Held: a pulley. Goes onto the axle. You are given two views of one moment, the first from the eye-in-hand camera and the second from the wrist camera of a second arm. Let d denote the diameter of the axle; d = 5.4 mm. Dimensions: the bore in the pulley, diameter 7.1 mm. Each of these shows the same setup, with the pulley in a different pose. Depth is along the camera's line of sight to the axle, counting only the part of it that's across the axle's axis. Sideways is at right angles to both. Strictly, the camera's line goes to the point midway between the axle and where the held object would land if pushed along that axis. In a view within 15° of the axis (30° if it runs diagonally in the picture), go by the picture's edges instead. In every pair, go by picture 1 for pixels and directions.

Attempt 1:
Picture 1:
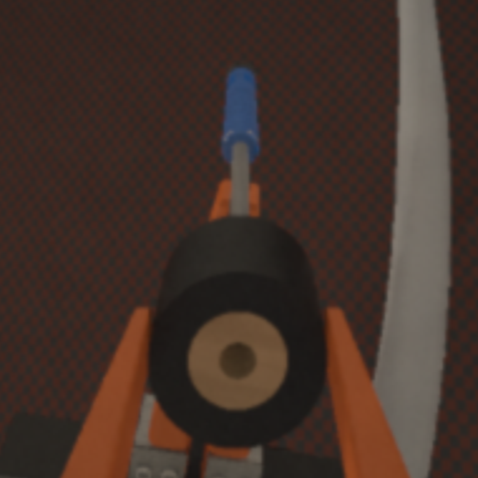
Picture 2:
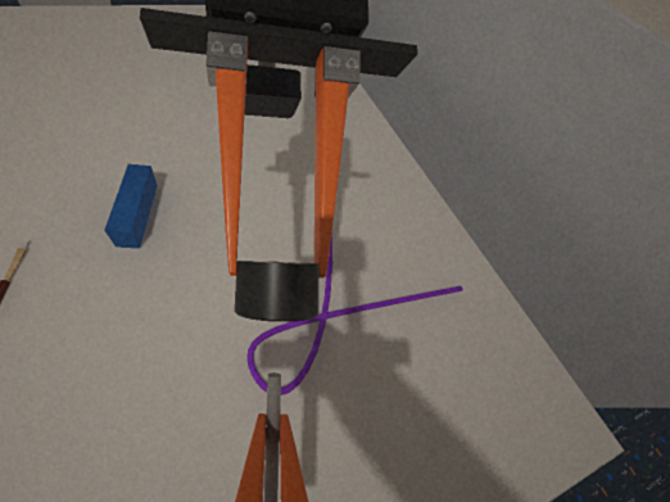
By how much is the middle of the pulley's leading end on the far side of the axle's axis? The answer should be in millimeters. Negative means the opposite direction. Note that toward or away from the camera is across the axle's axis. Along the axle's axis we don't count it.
0.0

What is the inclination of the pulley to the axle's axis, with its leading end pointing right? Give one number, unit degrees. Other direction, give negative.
0

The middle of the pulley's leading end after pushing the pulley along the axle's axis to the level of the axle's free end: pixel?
(239, 228)

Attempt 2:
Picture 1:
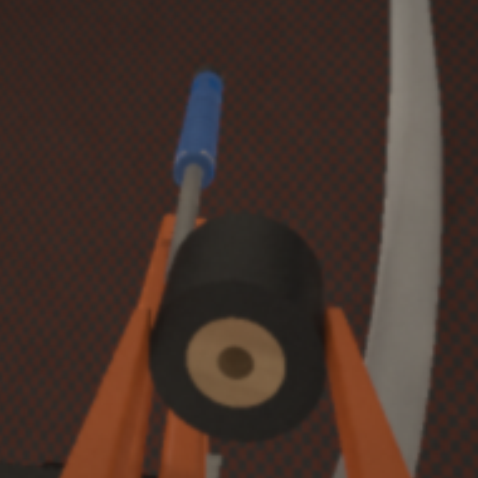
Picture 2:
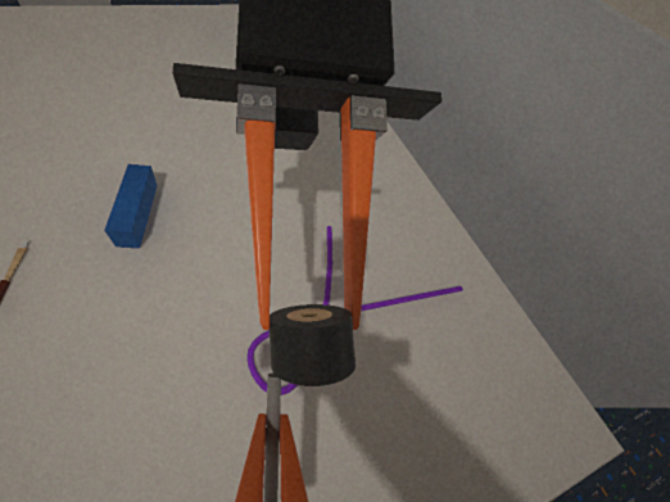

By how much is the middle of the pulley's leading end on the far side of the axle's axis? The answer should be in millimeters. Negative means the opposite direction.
-2.4

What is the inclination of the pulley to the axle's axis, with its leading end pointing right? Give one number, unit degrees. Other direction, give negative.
6

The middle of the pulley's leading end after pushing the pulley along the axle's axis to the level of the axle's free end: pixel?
(246, 273)

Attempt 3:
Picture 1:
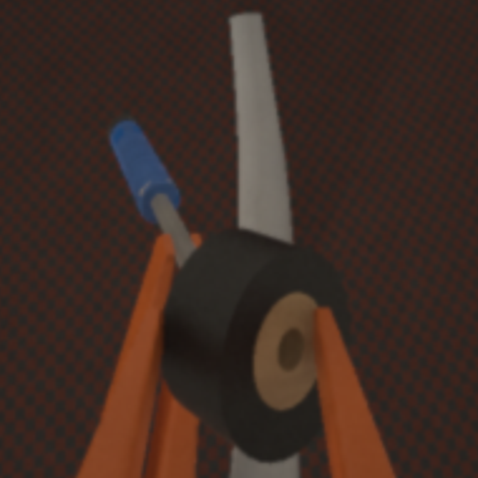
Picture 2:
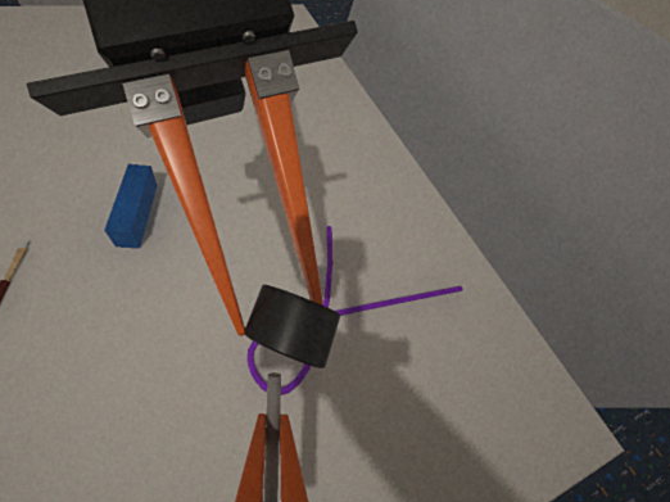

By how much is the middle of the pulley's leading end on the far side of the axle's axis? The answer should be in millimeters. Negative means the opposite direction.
3.6

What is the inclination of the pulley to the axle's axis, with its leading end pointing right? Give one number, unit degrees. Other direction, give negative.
-22

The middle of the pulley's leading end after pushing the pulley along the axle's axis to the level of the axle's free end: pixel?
(212, 291)
